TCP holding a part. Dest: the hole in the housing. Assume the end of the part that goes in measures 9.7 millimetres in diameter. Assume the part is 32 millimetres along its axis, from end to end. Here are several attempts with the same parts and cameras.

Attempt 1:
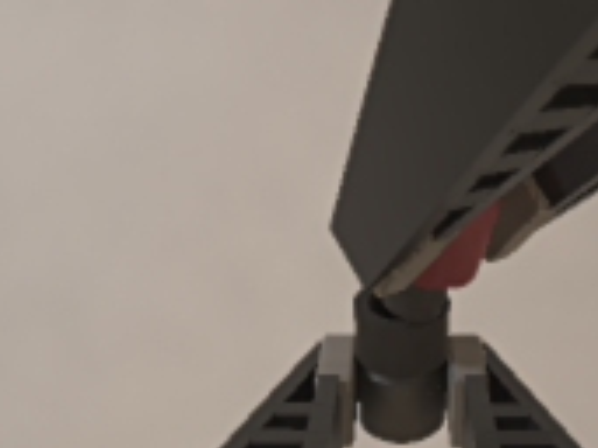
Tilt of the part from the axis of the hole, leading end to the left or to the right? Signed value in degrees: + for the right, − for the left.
-13
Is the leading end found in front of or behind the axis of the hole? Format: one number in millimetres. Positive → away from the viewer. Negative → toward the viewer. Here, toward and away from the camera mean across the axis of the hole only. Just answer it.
-6
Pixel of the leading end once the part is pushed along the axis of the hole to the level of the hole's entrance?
(411, 320)
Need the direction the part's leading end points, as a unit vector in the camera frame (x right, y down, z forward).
[-0.22, 0.74, 0.63]
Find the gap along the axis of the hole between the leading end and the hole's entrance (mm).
3

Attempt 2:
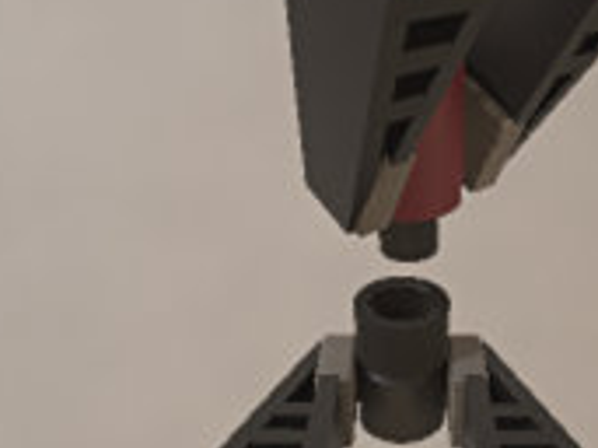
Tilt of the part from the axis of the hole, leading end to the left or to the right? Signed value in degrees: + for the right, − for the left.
+1
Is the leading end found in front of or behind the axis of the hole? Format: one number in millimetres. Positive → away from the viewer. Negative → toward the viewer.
+1
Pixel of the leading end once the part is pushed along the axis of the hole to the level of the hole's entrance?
(408, 297)
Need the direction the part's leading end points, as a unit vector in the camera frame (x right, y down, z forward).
[0.02, 0.81, 0.58]
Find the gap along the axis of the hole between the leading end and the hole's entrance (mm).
9

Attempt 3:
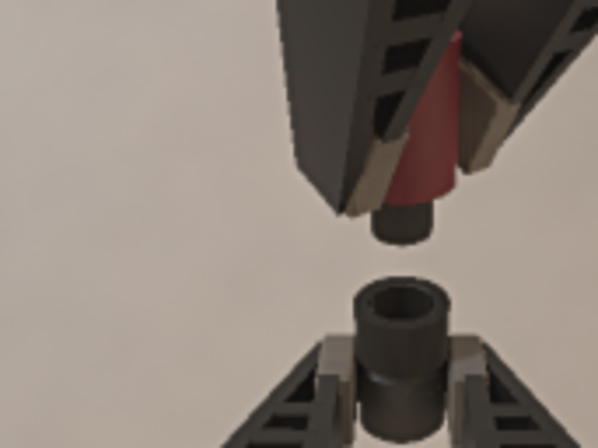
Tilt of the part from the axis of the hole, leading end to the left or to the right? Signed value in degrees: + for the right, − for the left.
0
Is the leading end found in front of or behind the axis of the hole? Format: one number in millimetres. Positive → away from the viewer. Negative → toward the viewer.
0
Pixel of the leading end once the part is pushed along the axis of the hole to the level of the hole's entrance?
(401, 301)
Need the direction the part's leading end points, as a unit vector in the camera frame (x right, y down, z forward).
[0.01, 0.79, 0.61]
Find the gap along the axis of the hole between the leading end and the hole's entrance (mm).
13

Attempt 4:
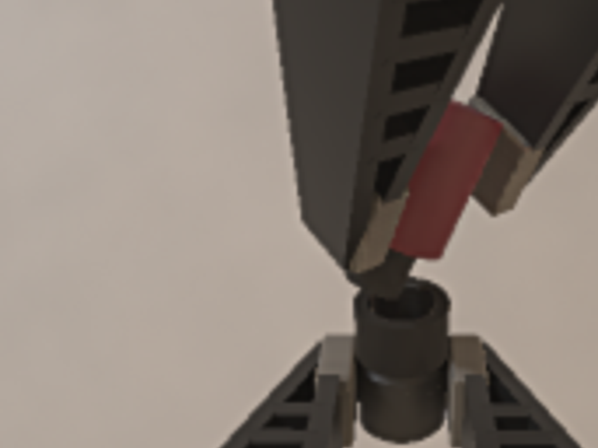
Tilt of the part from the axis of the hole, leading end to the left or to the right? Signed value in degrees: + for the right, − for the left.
-24
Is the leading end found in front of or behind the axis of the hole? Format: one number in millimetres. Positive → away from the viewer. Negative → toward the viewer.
-2
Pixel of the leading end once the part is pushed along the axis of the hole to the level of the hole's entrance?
(372, 309)
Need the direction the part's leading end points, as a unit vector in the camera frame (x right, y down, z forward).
[-0.40, 0.84, 0.37]
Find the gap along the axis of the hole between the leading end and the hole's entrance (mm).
5

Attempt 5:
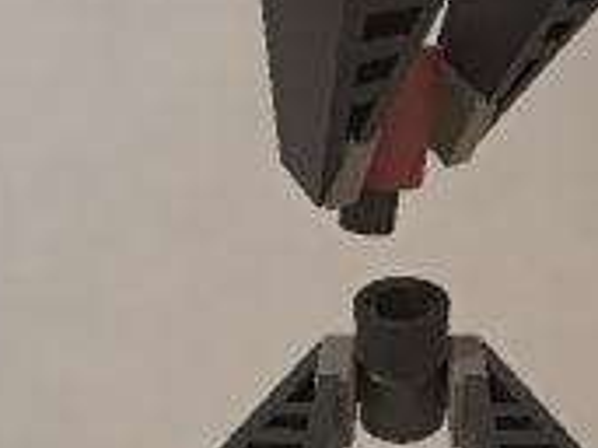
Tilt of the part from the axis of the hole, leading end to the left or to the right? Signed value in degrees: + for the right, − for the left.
-9
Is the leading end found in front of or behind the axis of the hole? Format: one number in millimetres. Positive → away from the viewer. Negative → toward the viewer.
+9
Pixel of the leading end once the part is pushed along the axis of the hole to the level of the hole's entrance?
(367, 273)
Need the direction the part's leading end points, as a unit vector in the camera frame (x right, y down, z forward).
[-0.14, 0.89, 0.43]
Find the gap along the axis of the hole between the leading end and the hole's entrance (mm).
9

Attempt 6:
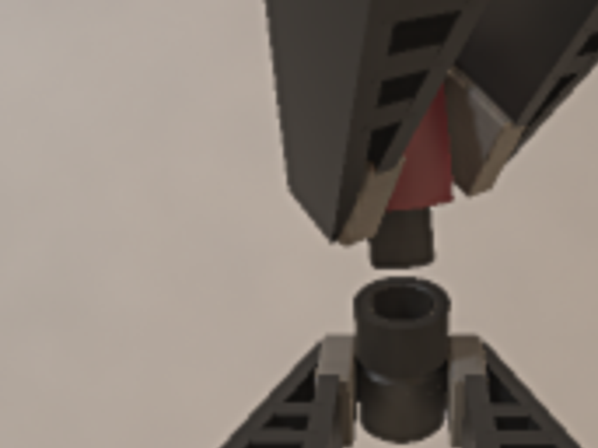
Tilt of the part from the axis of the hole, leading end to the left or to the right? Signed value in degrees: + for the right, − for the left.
+5
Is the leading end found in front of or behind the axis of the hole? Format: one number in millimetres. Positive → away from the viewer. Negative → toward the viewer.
-9
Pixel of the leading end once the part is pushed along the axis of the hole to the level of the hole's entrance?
(402, 331)
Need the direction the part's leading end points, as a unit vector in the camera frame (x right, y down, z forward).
[0.09, 0.95, 0.28]
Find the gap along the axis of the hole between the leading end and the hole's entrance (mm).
12

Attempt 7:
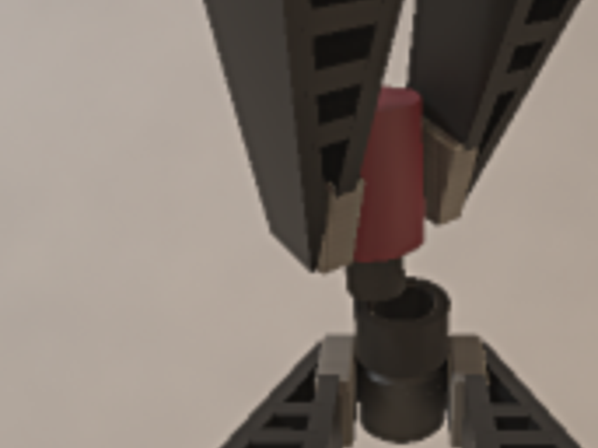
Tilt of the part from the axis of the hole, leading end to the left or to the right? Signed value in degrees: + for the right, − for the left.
+2
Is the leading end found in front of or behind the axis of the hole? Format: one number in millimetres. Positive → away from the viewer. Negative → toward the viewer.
0
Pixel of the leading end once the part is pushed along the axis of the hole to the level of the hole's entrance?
(376, 300)
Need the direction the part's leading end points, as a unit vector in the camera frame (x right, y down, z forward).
[0.04, 0.84, 0.54]
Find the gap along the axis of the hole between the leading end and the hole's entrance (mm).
2

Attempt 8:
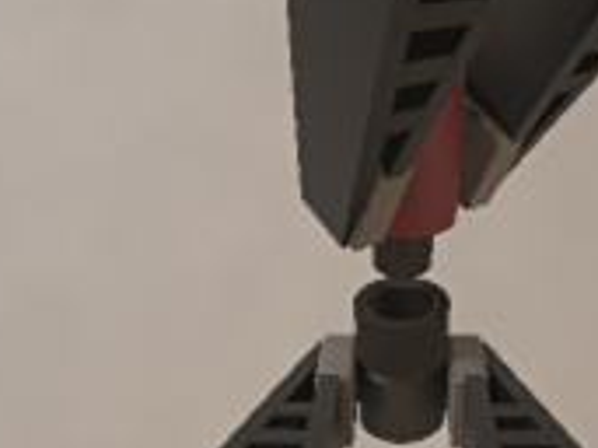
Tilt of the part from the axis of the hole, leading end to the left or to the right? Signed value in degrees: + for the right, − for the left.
-2
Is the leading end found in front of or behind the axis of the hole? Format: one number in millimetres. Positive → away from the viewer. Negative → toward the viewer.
0
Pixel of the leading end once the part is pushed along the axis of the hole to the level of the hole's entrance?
(402, 301)
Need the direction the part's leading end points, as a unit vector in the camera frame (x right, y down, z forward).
[-0.02, 0.81, 0.58]
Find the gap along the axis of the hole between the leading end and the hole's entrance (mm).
7
